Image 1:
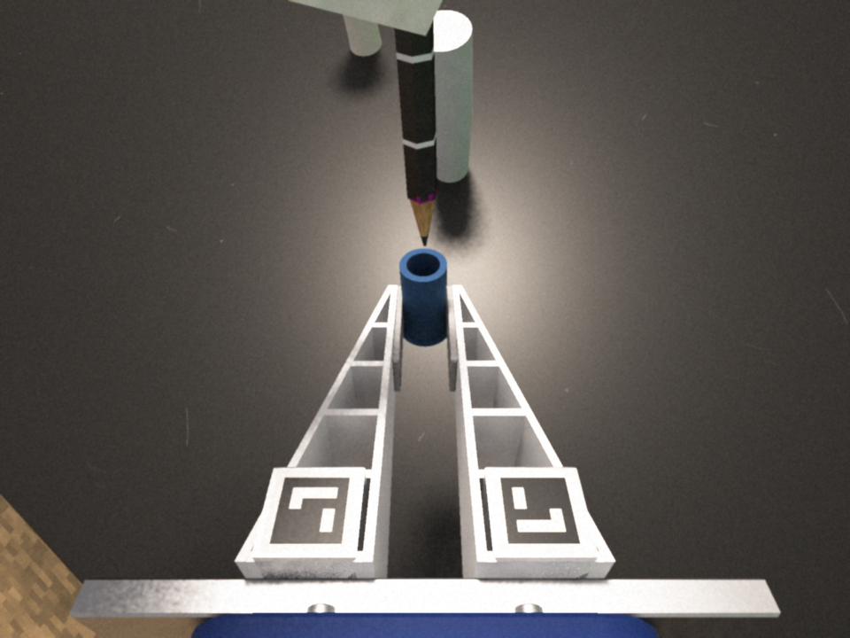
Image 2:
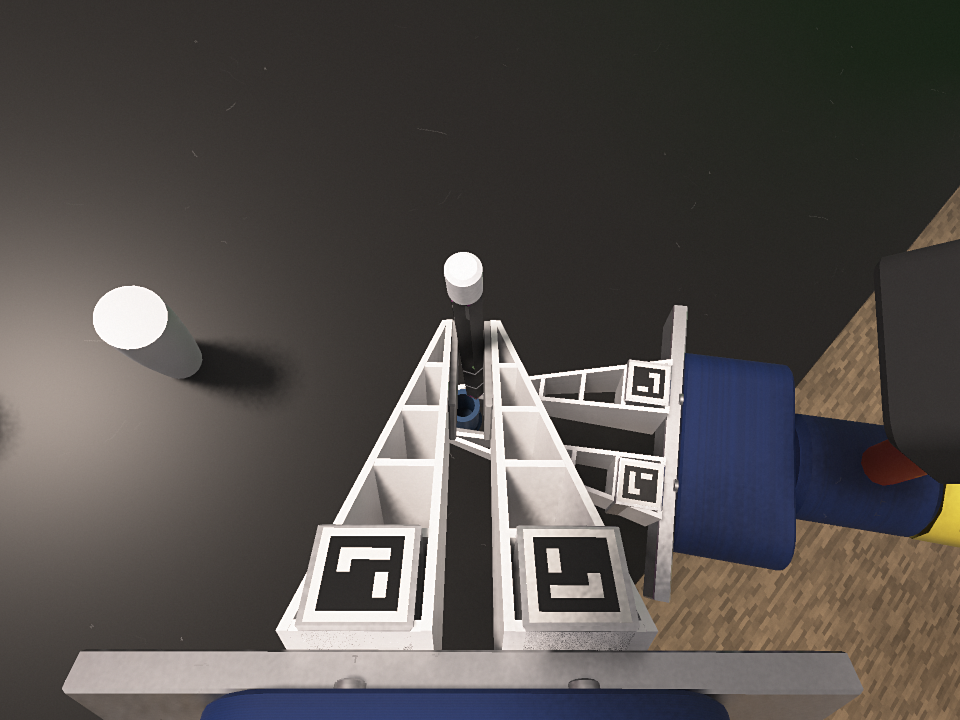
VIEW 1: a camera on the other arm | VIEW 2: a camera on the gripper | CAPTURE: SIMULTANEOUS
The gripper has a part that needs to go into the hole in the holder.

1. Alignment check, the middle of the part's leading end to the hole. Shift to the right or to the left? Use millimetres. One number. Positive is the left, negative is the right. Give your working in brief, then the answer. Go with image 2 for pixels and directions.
Leading end at (476, 398), hole at (462, 405)
Gap along the axis ≈ 11.5 mm
Pushed straight in, it lands at (475, 405)
Its miss has a component of 12.9 px to the right
Scale that way ≈ 2.53 px/mm
Offset = 12.9 / 2.53 = 5.1 mm
Final answer: +5.1
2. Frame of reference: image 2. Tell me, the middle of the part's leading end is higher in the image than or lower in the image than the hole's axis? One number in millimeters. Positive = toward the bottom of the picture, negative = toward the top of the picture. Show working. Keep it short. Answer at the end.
Leading end at (476, 398), hole at (462, 405)
Gap along the axis ≈ 11.5 mm
Pushed straight in, it lands at (475, 405)
Its miss has a component of 0.5 px toward the bottom of the picture
Scale that way ≈ 2.47 px/mm
Offset = 0.5 / 2.47 = 0.2 mm
Final answer: +0.2
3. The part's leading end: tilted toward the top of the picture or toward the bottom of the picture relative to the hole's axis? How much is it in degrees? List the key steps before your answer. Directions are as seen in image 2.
Leading end at (476, 398)
50 mm back along its center line: (472, 358)
If it were straight, that would be at (478, 356)
The difference has a component of 1.6 px toward the bottom of the picture
At about 3.27 px/mm, that's 1.6 / 3.27 = 0.5 mm
Its back end leans asin(0.5 / 50) = 1° that way, so its leading end points toward the top of the picture
Final answer: Up, 1 degree
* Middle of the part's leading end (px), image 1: (424, 245)
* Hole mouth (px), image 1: (423, 264)
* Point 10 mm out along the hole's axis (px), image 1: (422, 236)
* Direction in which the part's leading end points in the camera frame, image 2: [0.02, 0.30, 0.95]
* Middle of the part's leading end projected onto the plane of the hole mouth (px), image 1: (425, 277)
